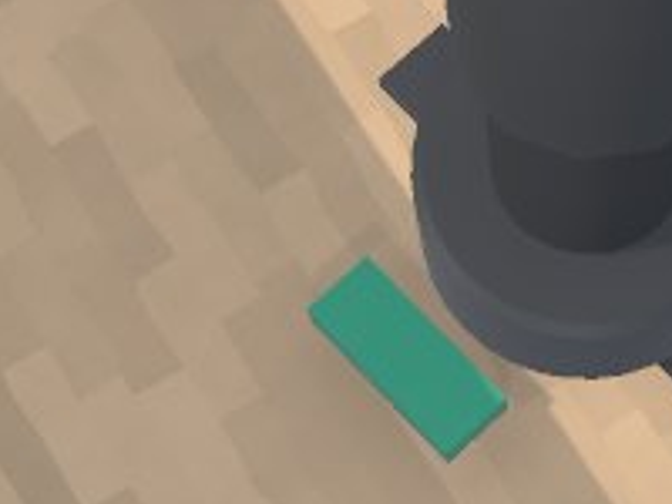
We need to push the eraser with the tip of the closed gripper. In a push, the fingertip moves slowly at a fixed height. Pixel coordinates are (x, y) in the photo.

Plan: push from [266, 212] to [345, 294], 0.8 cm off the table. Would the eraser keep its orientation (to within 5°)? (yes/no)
yes
